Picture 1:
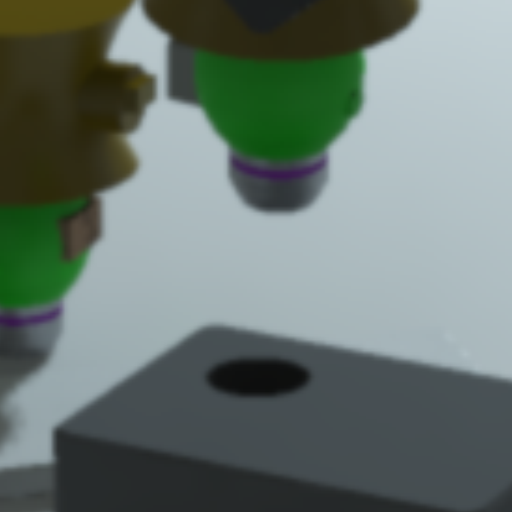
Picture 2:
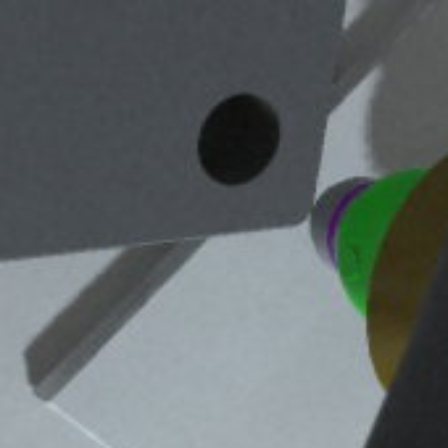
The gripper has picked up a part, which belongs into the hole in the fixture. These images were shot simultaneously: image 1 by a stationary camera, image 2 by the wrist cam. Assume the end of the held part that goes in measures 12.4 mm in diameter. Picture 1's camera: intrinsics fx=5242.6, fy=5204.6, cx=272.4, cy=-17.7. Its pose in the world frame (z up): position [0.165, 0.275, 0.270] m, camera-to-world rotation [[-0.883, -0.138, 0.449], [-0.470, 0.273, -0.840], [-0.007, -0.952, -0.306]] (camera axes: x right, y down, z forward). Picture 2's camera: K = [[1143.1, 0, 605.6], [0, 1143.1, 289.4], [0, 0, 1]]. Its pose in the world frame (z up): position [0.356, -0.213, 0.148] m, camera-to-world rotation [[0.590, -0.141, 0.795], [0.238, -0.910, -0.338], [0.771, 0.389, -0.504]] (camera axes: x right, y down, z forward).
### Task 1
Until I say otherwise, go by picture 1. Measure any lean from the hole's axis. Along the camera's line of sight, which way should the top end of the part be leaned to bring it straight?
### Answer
Away from the camera

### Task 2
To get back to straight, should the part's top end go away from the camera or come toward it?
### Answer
Away

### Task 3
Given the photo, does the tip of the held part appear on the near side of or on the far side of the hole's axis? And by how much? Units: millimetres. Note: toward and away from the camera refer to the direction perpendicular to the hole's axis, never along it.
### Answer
far side, 1.2 mm

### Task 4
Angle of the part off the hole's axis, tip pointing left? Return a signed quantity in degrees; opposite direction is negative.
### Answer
1

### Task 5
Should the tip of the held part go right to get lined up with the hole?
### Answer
no

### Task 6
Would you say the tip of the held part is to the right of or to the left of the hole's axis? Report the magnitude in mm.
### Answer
right, 2.7 mm
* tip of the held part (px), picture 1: (278, 195)
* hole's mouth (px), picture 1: (257, 377)
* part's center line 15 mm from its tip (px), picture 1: (279, 87)
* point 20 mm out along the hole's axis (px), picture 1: (256, 227)
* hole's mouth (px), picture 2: (240, 139)
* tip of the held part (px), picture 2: (342, 219)
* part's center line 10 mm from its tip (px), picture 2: (393, 241)
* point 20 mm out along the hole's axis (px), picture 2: (336, 190)
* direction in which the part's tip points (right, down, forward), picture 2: [-0.75, -0.29, 0.60]
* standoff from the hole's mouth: 23.8 mm
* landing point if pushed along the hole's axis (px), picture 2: (226, 156)
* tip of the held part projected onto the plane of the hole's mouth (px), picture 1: (279, 373)
